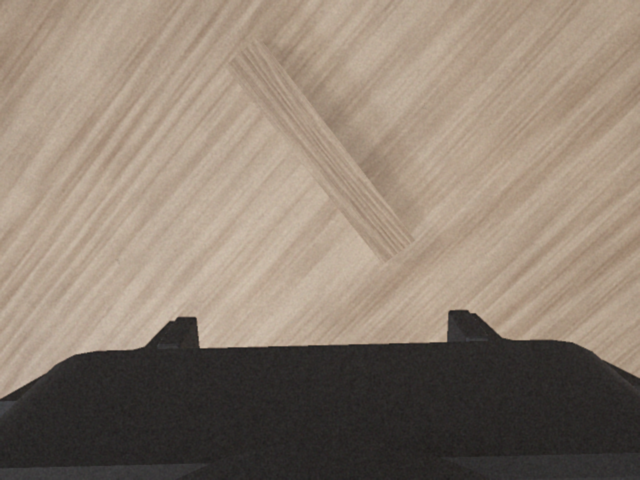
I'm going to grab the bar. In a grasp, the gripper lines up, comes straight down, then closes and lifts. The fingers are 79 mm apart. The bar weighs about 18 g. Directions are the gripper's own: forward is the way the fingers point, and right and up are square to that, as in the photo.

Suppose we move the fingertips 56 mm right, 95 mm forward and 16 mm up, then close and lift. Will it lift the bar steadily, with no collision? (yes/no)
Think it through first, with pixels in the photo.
Open fingertips: [352, 225] and [508, 221]
Their height above the table: 6 mm
Way in: a finger hits the bar at [351, 225].
Answer: no
